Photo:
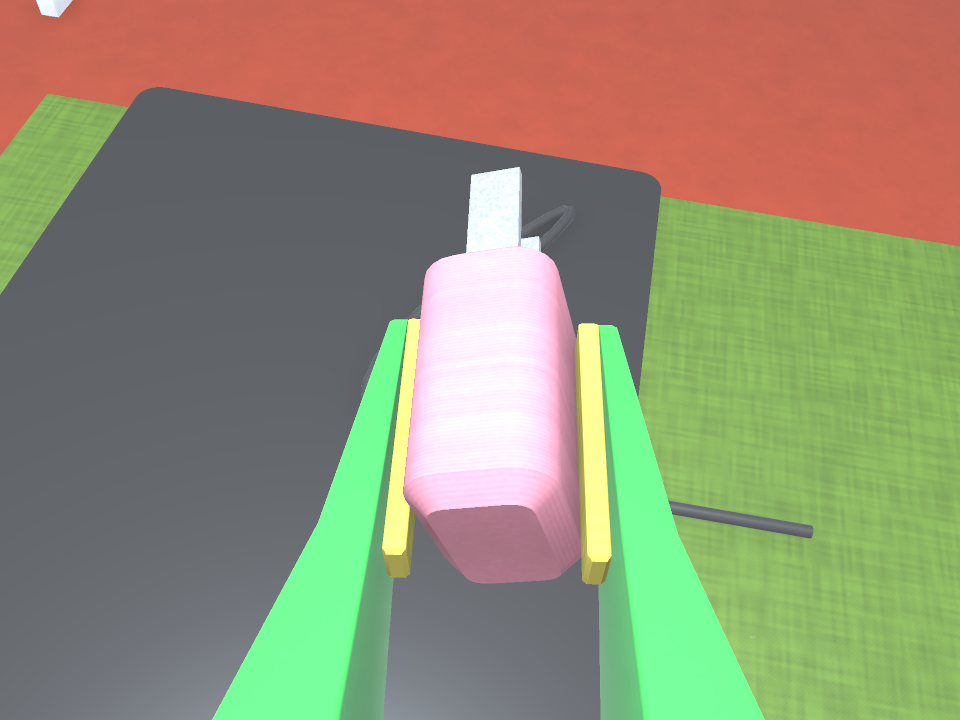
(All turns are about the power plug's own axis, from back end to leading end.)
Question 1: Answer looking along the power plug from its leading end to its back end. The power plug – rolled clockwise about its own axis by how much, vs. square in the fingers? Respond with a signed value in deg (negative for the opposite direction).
14

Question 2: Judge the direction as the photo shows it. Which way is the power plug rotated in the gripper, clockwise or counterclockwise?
counterclockwise
